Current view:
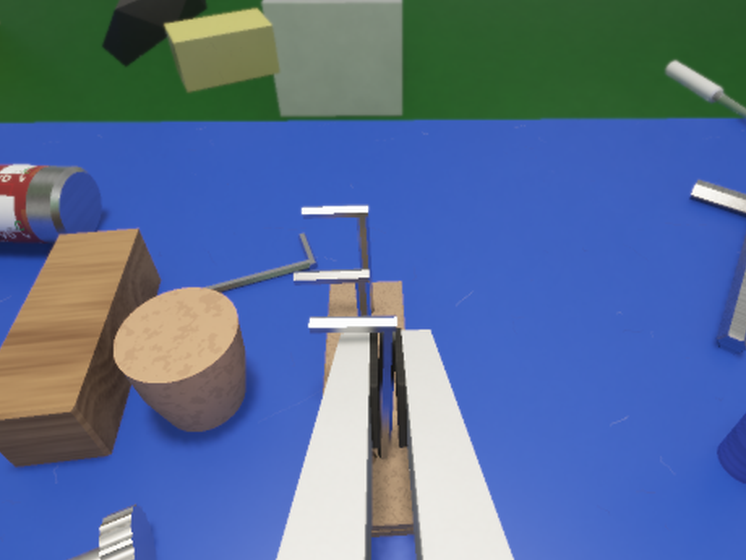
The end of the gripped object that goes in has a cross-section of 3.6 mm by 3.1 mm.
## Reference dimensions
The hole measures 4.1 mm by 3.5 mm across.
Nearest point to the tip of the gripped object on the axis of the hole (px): (369, 453)
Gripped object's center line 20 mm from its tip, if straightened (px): (382, 414)
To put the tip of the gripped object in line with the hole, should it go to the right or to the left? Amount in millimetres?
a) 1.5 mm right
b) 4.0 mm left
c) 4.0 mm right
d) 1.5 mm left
b
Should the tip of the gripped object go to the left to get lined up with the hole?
Yes
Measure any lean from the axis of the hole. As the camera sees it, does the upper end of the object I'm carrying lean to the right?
Yes
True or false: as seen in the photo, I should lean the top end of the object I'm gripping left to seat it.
True
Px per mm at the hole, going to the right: 3.8
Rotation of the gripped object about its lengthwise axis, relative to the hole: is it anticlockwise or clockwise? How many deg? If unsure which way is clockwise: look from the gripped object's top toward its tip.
Can't tell exactly from this view: probably between 22.0 deg clockwise and 7.0 deg anticlockwise. I'd look again from closer, or from another side.
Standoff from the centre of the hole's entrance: 1.7 mm
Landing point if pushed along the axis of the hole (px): (384, 456)
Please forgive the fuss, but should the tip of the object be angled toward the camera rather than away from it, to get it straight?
No
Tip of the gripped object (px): (384, 454)
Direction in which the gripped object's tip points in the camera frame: [-0.04, 0.82, 0.57]
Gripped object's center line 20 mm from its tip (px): (385, 405)
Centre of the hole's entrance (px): (369, 456)
